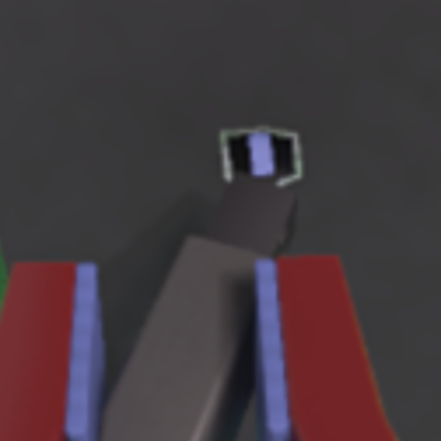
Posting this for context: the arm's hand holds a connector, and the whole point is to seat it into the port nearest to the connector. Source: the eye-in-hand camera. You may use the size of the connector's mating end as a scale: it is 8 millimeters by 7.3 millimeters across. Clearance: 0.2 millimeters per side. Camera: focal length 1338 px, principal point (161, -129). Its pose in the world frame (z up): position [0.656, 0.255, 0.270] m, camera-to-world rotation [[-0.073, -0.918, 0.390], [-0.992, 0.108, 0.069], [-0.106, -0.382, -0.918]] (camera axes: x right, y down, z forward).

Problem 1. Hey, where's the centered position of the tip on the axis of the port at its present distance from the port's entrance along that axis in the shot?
(265, 197)

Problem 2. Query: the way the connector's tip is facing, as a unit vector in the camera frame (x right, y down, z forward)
[0.36, -0.53, 0.76]

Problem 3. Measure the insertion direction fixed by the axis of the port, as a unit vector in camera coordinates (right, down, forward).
[0.00, -0.52, 0.85]

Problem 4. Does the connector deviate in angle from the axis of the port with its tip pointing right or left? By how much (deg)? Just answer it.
right, 21 degrees

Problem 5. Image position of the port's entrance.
(261, 159)

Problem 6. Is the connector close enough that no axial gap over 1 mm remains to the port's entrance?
no

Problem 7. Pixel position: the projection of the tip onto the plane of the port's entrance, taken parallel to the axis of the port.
(262, 163)

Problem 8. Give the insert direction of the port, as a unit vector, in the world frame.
[0.81, 0.00, -0.59]

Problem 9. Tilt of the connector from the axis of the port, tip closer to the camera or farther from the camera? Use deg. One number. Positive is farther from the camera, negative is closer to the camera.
-1

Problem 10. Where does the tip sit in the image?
(265, 202)

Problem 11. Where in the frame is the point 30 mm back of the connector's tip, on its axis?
(169, 429)

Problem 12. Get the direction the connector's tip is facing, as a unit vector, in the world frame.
[0.76, -0.37, -0.54]

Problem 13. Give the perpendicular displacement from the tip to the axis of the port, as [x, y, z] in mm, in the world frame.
[0.4, 0.0, 0.6]

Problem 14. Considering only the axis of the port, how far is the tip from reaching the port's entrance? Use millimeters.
6.1 mm

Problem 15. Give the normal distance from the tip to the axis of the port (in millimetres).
0.8 mm
